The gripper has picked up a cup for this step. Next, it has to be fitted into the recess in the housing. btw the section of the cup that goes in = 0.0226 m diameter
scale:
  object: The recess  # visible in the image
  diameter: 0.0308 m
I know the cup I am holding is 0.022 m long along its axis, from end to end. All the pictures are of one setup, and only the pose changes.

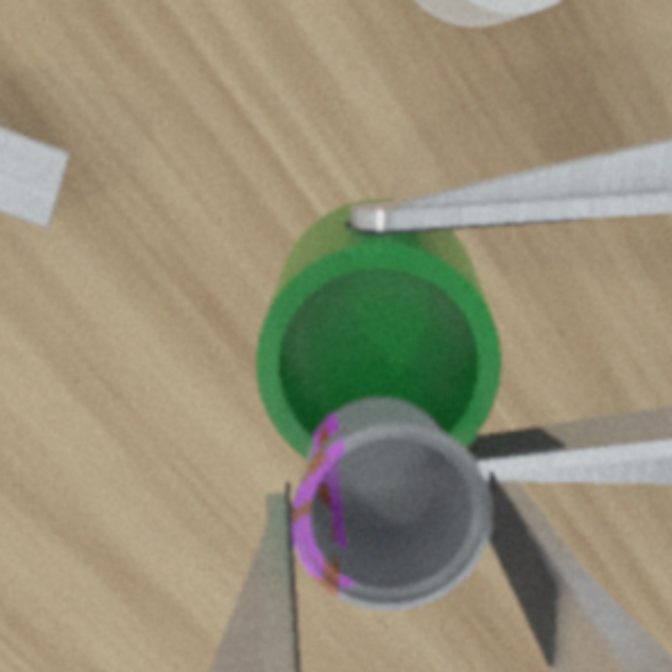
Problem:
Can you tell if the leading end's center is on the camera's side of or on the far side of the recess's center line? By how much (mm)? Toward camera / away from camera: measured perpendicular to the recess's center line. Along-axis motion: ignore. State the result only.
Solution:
Far side, 15.3 mm

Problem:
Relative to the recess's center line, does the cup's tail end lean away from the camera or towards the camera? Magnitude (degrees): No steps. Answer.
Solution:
Towards, 2°

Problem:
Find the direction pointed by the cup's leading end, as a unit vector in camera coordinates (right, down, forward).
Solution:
[-0.07, -0.41, 0.91]

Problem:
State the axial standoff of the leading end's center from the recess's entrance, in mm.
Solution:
2.1 mm

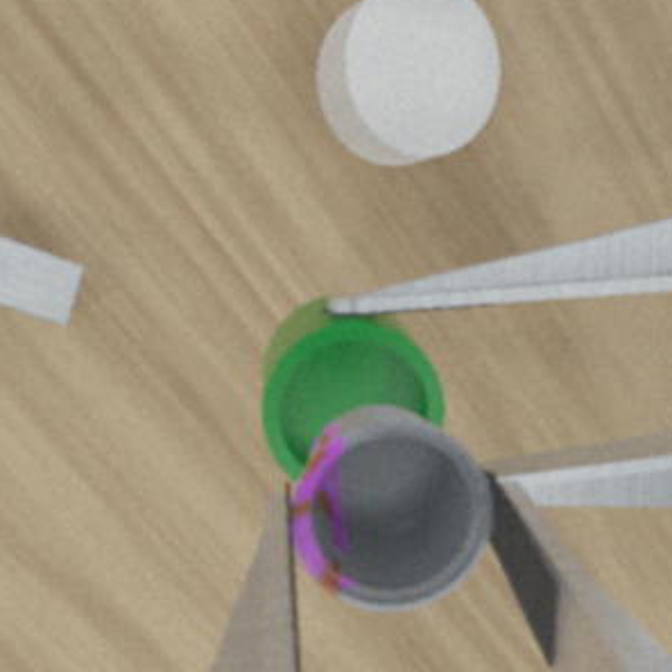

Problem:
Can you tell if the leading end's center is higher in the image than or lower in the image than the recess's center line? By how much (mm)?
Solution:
Higher, 2.7 mm

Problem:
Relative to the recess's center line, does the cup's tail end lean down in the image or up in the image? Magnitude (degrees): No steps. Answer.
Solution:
0°

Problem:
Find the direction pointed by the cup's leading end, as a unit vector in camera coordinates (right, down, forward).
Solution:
[-0.07, -0.34, 0.94]

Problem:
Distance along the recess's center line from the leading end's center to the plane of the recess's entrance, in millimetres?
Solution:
Can't tell exactly from nearly end-on: about 47 to 70 mm. A side view would settle it.

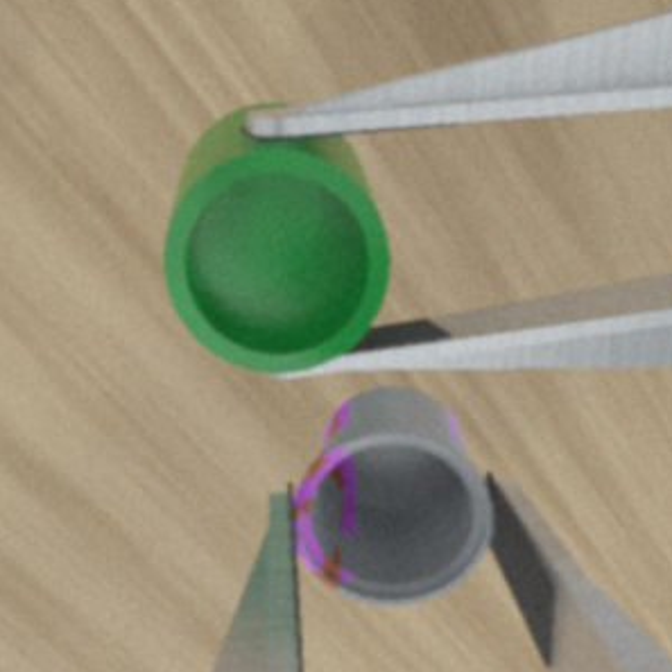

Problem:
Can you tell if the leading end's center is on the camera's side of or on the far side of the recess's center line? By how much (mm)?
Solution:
Far side, 23.6 mm

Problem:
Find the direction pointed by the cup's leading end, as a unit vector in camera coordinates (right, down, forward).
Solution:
[0.04, -0.53, 0.84]

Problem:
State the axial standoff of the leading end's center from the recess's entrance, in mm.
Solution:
26.7 mm

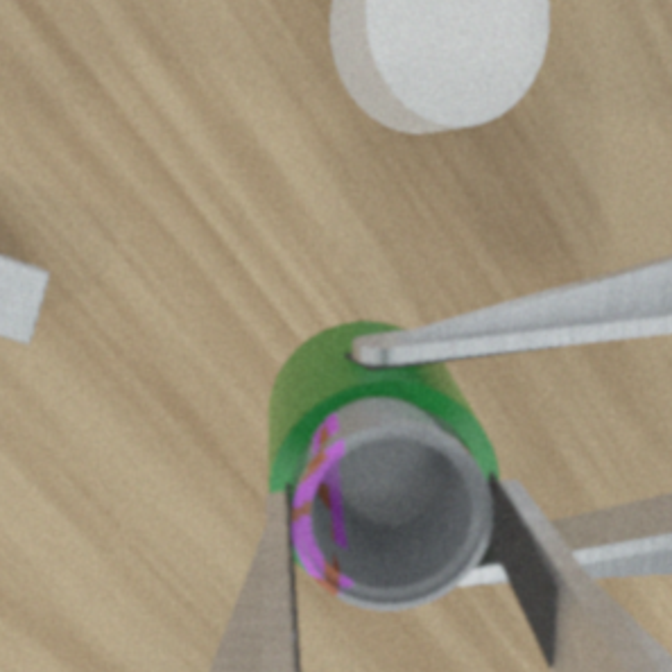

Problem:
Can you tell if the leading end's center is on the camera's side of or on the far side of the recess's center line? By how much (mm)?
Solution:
Camera's side, 6.0 mm

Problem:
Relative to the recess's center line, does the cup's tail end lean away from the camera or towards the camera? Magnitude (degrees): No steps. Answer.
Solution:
0°

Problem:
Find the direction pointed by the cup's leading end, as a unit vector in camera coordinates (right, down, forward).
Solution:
[-0.07, -0.41, 0.91]

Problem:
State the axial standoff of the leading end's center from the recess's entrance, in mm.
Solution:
3.0 mm

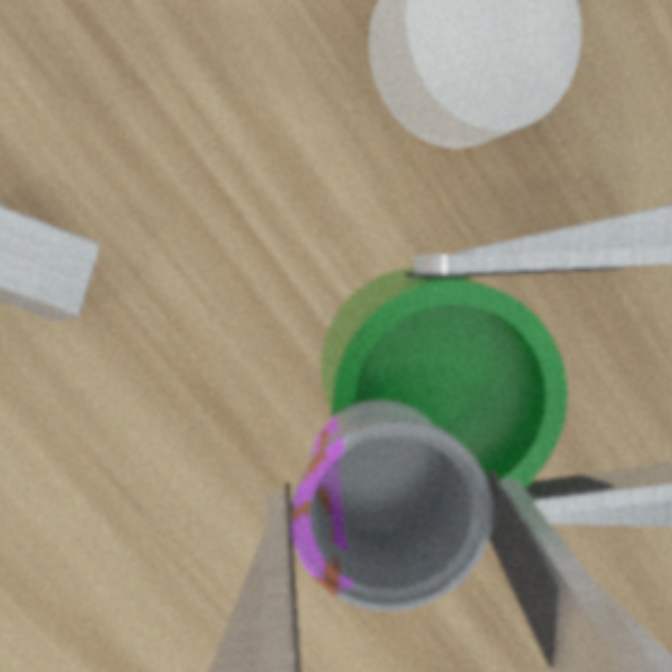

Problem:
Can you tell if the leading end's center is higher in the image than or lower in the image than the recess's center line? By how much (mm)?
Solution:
Lower, 10.1 mm

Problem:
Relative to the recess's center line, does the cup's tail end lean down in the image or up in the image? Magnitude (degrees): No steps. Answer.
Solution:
Down, 5°

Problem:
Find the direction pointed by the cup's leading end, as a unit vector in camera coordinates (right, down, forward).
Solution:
[-0.07, -0.38, 0.92]

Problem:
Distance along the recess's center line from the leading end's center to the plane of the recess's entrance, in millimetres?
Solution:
Can't tell exactly from nearly end-on: about 0 to 17 mm. A side view would settle it.
